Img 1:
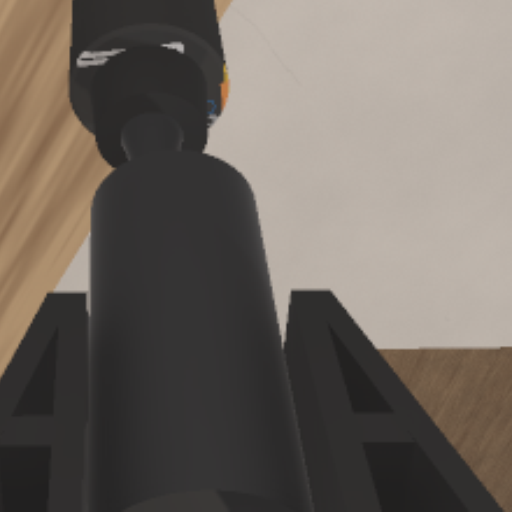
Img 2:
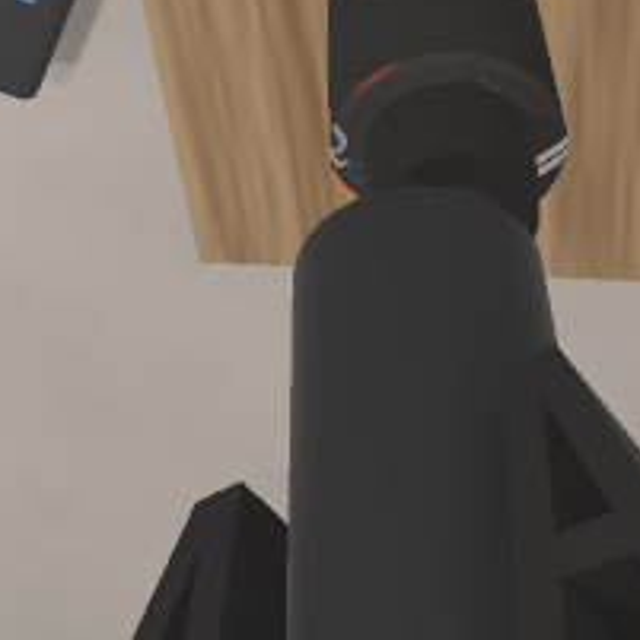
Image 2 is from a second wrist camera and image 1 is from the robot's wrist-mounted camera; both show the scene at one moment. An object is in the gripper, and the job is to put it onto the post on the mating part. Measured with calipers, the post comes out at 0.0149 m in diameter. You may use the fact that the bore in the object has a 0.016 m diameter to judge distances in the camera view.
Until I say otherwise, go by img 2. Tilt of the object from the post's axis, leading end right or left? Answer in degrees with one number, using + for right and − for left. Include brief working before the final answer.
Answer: Leading end at (417, 278)
20 mm back along its center line: (437, 508)
If it were straight, that would be at (437, 508)
The difference has a component of 0.0 px left
At about 15.91 px/mm, that's 0.0 / 15.91 = 0.0 mm
Its tail end leans asin(0.0 / 20) = 0° that way
So: 0
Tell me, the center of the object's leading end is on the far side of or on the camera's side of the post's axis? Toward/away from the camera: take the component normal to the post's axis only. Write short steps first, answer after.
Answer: Img 2: leading end at (417, 278), post at (463, 269)
Img 1: leading end at (173, 211), post at (153, 169)
Let g be the gap along the axis, d the offset away from img 2's camera, and s the offset to the right in img 2
s ≈ -3.5 mm
In img 2 it looks 0.3 mm out along the axis: 0.7 g + 0.71 d + 0.02 s = 0.3
In img 1 it looks 4.7 mm out along the axis: 0.68 g - 0.64 d - 0.37 s = 4.7
Solving: g = 2.9 mm, d = -2.3 mm
So: Camera's side
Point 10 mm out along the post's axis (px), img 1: (158, 235)
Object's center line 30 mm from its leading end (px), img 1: (195, 464)
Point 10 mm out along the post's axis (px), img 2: (475, 370)
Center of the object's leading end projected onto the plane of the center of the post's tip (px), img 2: (415, 251)
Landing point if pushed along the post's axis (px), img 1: (171, 192)
